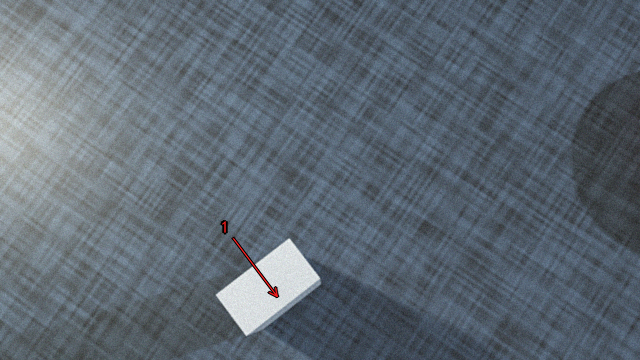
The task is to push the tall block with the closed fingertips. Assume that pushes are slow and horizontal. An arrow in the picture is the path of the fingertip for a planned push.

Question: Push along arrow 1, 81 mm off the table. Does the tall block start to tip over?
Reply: Yes.
